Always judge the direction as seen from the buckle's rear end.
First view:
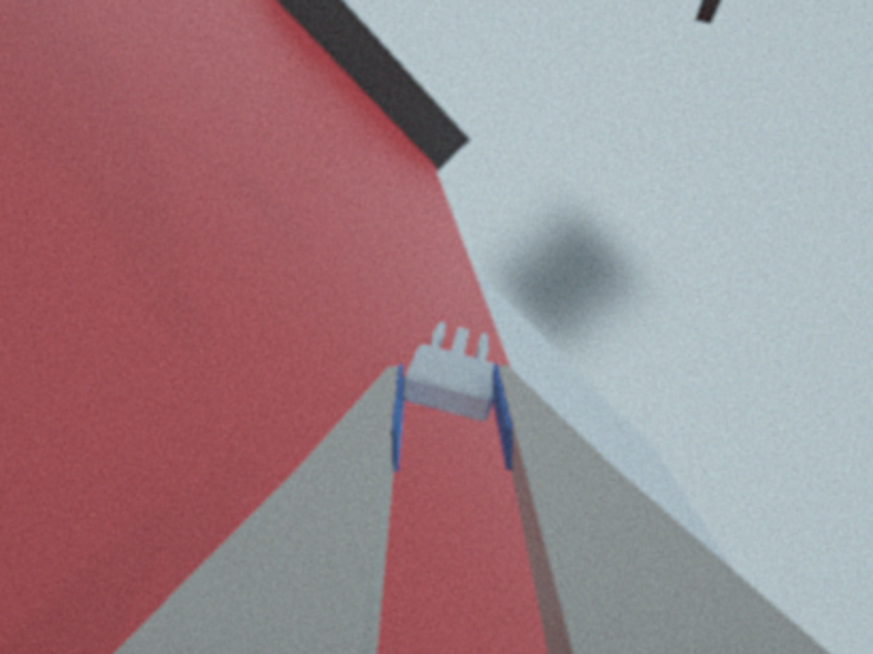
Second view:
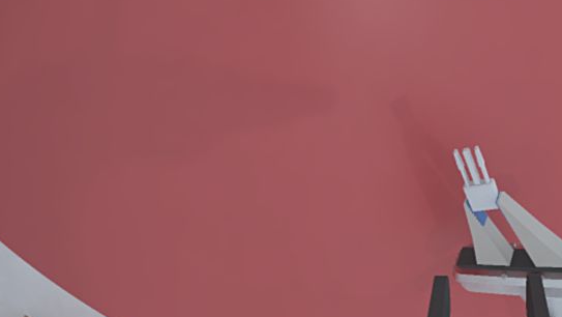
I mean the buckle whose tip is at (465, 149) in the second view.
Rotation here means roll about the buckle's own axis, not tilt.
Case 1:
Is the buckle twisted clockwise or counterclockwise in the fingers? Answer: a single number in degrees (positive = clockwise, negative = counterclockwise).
14.0
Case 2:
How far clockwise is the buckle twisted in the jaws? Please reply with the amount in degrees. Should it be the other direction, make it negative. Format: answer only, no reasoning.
14.0
